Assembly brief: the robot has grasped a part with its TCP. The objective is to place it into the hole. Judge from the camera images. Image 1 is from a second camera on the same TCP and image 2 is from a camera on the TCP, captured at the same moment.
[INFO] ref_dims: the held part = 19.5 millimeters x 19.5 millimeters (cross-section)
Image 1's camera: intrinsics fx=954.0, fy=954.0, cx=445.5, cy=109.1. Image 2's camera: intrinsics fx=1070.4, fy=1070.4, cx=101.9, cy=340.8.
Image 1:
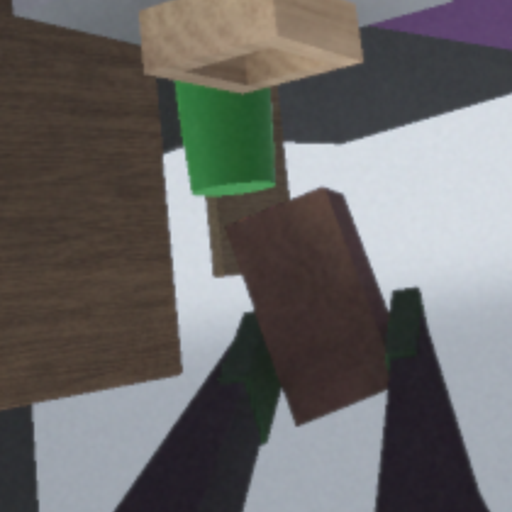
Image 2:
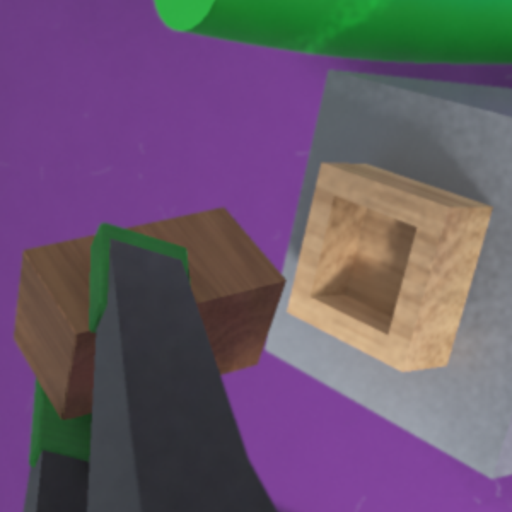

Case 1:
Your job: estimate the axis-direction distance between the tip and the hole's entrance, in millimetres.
28.6
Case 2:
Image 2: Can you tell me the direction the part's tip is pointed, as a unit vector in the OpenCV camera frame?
[0.89, -0.23, 0.40]
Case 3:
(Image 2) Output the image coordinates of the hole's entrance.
[360, 263]
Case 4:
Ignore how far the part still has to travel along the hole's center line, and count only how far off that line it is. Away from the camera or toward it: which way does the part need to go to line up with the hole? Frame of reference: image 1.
away
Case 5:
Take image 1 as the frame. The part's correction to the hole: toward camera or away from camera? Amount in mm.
Away from camera, 1.7 mm.
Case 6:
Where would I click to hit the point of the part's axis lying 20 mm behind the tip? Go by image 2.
[140, 311]
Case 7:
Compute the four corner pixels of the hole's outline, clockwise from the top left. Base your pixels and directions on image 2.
[334, 195], [417, 227], [388, 335], [310, 296]
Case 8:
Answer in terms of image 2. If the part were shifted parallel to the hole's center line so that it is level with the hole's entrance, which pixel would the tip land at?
[357, 279]
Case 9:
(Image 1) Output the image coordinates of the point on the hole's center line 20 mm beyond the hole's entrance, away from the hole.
[269, 167]
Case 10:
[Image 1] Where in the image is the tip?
[286, 208]
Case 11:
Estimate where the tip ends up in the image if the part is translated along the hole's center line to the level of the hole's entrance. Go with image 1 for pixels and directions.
[270, 64]
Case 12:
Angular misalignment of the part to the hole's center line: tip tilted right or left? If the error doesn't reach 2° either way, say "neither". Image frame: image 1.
Left
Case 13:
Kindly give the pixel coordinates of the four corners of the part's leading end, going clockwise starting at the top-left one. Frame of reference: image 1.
[224, 226], [323, 185], [343, 192], [253, 229]
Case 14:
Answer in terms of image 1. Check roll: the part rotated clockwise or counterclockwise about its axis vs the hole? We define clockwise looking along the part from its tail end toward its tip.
Clockwise
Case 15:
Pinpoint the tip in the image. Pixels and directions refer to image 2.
[242, 285]
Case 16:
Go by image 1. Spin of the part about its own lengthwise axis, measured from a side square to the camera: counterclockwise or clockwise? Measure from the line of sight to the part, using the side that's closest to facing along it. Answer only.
Counterclockwise
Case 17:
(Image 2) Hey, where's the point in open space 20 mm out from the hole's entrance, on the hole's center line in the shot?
[282, 267]
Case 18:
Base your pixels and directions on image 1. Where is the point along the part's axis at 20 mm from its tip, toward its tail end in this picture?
[323, 307]
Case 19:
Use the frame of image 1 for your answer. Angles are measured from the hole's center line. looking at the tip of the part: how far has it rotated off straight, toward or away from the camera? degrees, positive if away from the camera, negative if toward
+2°
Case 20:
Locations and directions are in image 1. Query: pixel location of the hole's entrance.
[258, 67]
